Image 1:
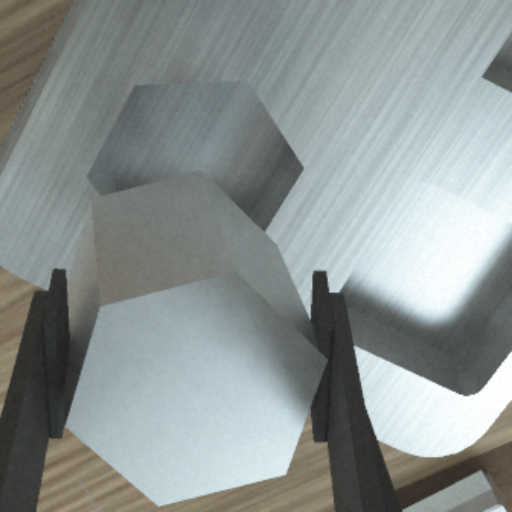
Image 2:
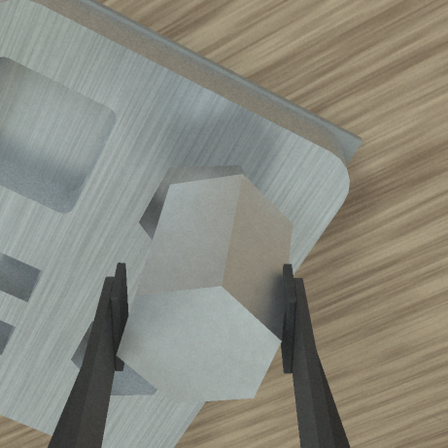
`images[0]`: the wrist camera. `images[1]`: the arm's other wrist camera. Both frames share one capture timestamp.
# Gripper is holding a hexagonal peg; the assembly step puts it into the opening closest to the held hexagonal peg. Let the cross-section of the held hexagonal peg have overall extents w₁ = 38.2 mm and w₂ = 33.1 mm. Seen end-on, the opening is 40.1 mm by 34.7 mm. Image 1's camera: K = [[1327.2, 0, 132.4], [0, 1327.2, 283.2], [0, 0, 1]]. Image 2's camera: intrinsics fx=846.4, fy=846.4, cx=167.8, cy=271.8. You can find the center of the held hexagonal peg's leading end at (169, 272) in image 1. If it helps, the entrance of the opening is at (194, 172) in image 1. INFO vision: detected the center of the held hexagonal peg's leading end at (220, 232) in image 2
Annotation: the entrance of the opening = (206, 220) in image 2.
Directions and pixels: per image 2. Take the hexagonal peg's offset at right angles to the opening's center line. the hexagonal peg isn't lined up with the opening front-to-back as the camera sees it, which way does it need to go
back, away from the camera
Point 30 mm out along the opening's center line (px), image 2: (203, 274)
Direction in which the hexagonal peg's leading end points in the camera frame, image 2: [0.17, -0.61, 0.78]
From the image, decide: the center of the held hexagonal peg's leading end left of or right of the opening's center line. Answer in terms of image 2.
Right
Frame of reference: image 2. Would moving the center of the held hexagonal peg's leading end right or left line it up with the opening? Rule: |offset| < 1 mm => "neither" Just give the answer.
Left
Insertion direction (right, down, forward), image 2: [0.07, -0.52, 0.85]
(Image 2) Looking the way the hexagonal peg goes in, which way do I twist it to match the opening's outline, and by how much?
Clockwise, 11°
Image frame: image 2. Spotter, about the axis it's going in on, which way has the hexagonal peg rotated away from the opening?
Counterclockwise
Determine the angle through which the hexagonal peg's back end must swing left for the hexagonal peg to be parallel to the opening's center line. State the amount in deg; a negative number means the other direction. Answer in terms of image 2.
-6
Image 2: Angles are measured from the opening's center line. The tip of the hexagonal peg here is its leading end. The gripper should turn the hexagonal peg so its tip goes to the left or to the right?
So the tip goes to the left.
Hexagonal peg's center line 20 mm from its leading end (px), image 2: (210, 279)
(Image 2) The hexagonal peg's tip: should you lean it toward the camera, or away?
away
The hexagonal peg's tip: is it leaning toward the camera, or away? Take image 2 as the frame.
toward
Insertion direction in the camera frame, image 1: [0.04, -0.48, 0.88]
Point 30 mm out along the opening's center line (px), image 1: (194, 247)
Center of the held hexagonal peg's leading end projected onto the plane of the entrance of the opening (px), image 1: (171, 215)
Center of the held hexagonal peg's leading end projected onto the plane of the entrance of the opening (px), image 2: (221, 194)
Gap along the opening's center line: 2.3 cm
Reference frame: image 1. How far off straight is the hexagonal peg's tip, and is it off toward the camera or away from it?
6°, away from the camera
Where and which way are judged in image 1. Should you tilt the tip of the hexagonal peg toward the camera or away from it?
toward
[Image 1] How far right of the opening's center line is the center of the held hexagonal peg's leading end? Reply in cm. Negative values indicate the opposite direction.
-0.4
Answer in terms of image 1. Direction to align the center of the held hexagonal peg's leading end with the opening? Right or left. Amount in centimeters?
Right, 0.4 cm
